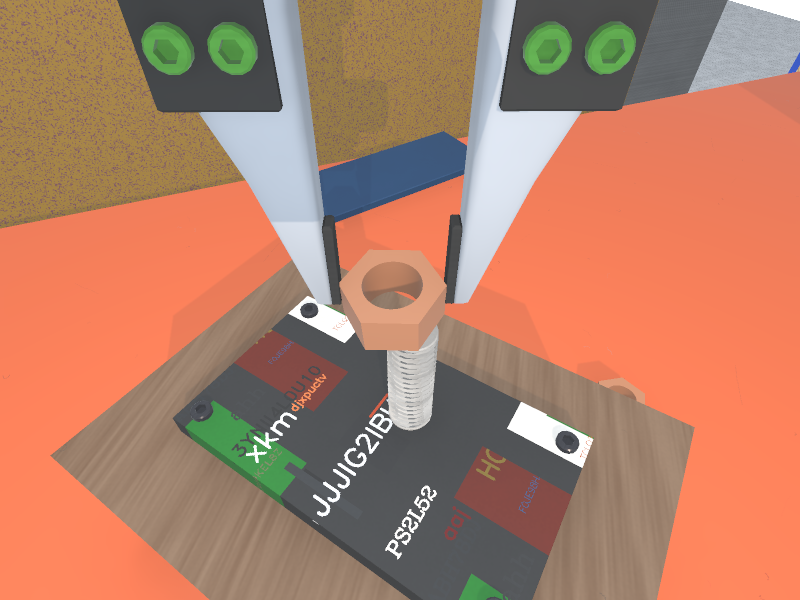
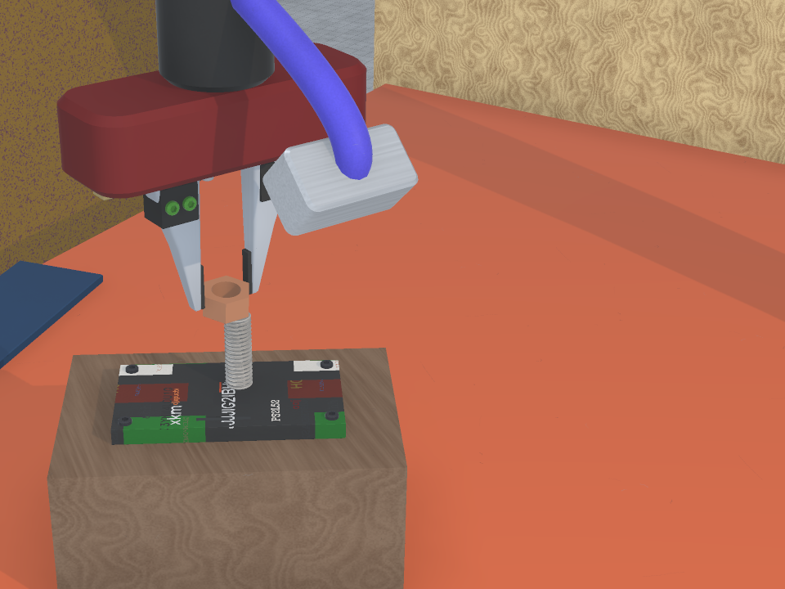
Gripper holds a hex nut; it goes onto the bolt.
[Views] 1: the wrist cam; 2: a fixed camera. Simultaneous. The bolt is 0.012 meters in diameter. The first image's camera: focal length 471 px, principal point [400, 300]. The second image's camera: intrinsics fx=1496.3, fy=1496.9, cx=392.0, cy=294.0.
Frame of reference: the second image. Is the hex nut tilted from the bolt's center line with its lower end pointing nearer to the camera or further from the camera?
Further
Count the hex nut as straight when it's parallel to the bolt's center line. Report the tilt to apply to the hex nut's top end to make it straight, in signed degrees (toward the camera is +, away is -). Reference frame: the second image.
-7.3°
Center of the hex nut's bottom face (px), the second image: [225, 309]
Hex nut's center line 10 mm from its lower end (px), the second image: [226, 290]
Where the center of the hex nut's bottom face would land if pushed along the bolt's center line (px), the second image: [225, 315]
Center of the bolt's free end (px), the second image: [237, 314]
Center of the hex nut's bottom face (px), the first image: [394, 313]
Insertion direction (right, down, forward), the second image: [-0.02, 0.90, 0.44]
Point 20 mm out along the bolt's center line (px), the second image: [236, 272]
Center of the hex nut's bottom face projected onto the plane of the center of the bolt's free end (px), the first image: [394, 321]
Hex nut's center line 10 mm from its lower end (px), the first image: [392, 285]
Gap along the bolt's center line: 2.7 mm
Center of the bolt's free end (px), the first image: [412, 330]
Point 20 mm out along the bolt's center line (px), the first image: [415, 261]
